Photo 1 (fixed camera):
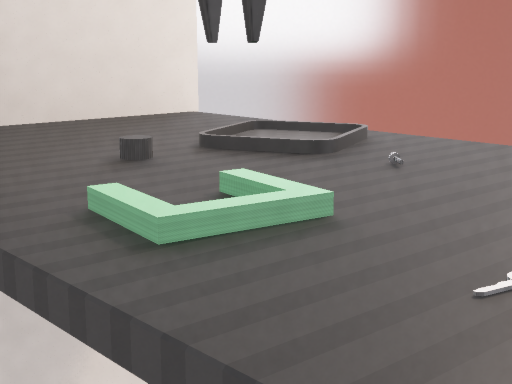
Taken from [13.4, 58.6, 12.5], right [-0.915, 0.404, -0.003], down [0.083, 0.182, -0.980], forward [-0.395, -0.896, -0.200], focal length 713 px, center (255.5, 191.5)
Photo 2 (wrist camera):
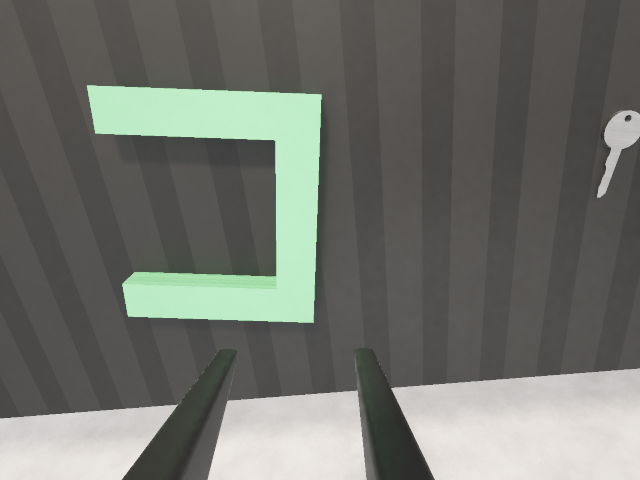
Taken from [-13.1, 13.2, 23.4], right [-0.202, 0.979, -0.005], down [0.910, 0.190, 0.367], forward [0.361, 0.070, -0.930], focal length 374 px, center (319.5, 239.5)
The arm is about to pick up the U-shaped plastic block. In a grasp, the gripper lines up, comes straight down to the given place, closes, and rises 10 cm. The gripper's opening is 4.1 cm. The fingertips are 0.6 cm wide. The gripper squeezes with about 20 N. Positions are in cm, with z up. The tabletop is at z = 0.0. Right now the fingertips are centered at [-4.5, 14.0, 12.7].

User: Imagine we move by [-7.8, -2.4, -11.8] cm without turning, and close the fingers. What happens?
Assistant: A finger hits the U-shaped plastic block on the way in.

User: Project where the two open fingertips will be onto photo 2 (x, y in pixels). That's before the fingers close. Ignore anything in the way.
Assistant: [256, 100] and [329, 99]

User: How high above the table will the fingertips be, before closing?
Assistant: 0.9 cm

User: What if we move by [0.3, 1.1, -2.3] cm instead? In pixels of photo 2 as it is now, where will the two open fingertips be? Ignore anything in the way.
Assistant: [275, 327] and [374, 327]

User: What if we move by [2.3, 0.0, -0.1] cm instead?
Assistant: [230, 401] and [339, 400]

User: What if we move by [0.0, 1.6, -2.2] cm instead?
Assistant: [288, 325] and [388, 325]

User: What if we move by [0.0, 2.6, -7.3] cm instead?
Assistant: [314, 274] and [390, 274]

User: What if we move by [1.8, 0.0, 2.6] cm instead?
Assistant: [212, 457] and [347, 457]

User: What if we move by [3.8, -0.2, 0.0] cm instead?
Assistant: [219, 432] and [324, 431]

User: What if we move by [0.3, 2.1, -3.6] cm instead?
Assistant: [299, 316] and [391, 315]

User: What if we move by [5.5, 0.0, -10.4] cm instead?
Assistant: [260, 318] and [322, 318]
